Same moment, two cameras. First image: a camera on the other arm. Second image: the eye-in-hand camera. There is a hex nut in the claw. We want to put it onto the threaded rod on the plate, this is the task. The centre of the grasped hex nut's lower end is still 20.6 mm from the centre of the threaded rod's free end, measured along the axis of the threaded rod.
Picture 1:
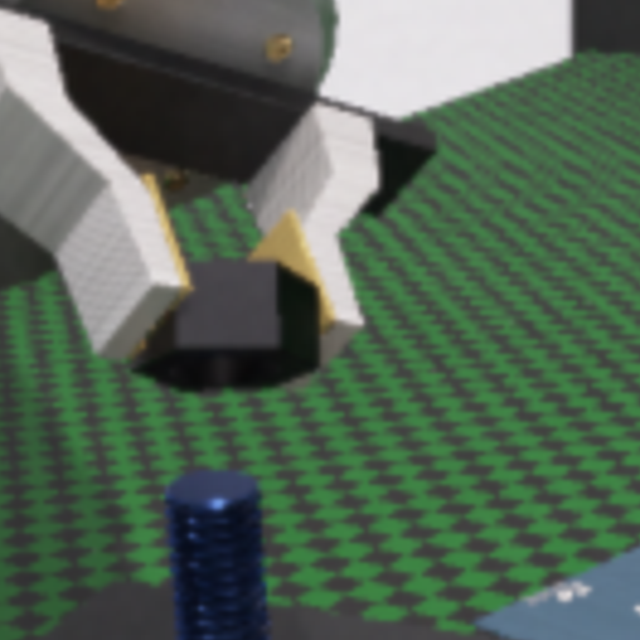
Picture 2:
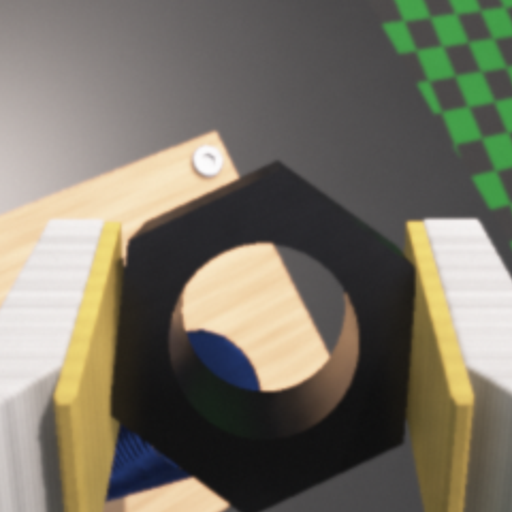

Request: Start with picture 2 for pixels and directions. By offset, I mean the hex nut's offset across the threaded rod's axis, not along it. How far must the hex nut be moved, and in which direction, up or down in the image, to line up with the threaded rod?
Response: 5.2 mm down
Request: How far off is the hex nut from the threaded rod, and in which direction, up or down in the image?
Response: 5.2 mm up
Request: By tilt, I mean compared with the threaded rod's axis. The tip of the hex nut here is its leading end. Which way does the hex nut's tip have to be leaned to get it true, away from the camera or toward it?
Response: Toward
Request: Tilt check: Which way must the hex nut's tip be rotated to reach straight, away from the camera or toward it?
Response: The tip must be rotated 30.9° toward the camera.
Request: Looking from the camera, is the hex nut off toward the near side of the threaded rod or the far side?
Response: Far side
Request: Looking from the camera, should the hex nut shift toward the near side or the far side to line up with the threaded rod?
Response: Near side
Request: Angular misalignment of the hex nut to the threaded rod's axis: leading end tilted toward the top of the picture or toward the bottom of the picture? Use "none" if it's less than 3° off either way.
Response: up
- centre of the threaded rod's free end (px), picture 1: (211, 485)
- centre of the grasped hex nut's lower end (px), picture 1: (225, 371)
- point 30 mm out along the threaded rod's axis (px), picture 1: (198, 305)
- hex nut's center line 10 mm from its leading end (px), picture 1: (224, 308)
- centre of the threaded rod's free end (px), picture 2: (202, 398)
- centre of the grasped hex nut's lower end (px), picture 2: (264, 306)
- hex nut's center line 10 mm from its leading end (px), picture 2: (264, 330)
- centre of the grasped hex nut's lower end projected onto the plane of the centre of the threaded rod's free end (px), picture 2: (200, 346)
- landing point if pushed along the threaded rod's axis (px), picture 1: (234, 494)
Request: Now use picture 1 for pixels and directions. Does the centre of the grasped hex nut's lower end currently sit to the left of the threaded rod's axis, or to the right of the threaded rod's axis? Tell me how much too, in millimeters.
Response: right, 3.5 mm
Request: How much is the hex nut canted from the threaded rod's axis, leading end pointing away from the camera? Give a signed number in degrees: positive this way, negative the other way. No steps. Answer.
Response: -32.9
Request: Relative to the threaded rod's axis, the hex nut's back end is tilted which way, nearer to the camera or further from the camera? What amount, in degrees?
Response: further, 32.9°
